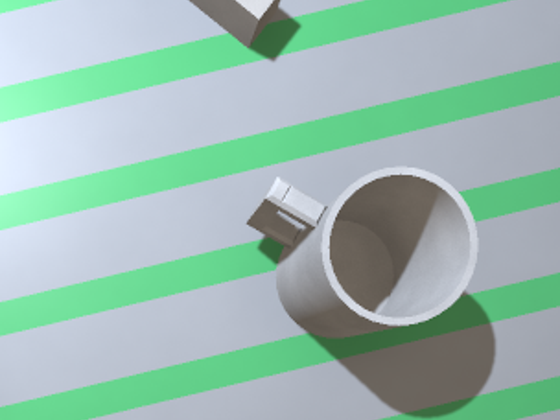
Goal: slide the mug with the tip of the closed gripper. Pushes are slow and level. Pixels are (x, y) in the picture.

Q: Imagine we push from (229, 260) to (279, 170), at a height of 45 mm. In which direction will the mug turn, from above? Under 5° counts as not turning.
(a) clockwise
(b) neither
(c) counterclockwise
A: a
